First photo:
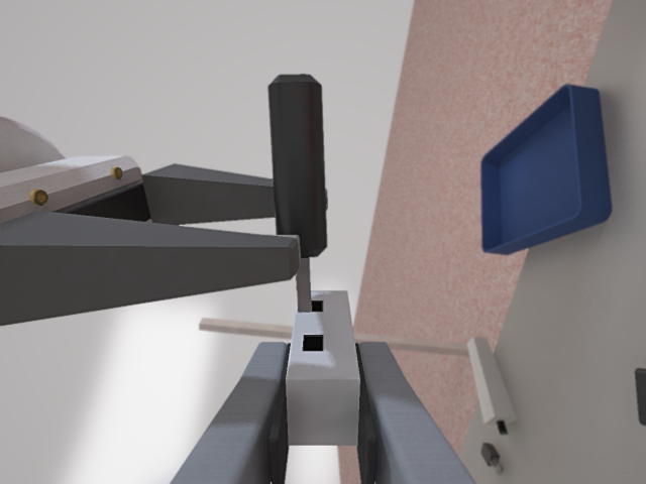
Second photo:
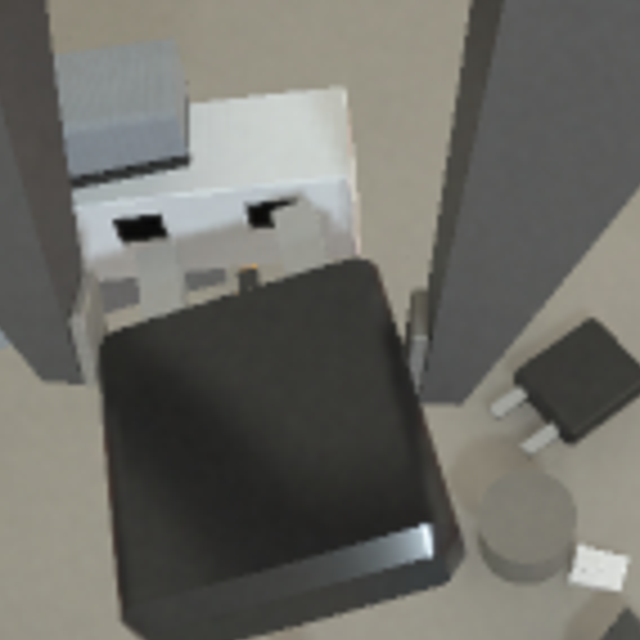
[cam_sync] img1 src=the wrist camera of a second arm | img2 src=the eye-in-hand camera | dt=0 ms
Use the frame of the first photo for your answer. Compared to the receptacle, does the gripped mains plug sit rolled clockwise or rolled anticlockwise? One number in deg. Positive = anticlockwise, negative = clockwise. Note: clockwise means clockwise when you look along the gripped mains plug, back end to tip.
6
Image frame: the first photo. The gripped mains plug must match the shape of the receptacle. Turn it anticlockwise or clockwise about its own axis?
Clockwise
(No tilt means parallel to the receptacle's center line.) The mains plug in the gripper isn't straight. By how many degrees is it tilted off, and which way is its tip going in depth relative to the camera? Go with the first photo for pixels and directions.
10°, tip toward the camera
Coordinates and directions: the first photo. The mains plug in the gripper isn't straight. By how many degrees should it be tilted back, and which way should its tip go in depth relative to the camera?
10°, tip away from the camera
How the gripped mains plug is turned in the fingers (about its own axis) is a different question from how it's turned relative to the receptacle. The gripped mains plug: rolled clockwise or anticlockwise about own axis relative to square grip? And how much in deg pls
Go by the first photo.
Anticlockwise, 15°
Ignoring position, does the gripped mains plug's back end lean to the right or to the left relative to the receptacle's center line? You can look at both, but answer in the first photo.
Left
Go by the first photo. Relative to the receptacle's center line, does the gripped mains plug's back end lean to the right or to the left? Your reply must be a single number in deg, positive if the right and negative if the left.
-2
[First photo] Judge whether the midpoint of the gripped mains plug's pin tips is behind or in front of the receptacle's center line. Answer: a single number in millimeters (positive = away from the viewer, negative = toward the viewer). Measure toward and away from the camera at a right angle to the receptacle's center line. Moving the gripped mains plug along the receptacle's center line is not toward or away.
4.5
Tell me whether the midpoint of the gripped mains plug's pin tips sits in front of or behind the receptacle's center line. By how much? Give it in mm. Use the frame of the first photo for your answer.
Behind, 4.5 mm
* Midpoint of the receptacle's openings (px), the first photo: [314, 322]
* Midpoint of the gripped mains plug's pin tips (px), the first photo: [302, 298]
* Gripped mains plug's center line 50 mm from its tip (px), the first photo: [295, 140]
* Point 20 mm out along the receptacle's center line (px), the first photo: [313, 265]
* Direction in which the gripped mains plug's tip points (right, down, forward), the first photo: [0.04, 0.99, 0.15]
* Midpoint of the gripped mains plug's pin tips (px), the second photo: [225, 232]
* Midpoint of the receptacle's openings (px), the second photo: [205, 221]
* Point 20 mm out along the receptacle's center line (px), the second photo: [198, 318]
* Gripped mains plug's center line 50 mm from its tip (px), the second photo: [277, 508]
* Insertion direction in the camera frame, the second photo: [-0.05, -0.81, 0.58]
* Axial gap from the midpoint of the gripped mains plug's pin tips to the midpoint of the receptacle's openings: 6.5 mm
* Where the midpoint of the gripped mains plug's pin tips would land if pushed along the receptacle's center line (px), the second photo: [227, 202]
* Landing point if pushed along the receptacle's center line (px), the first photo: [303, 315]
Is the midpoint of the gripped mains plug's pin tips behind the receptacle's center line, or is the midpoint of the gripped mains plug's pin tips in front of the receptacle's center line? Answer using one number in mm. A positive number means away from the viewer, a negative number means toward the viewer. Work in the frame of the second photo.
-4.7
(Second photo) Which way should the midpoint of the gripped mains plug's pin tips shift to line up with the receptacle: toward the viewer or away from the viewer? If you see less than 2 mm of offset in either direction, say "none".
Away
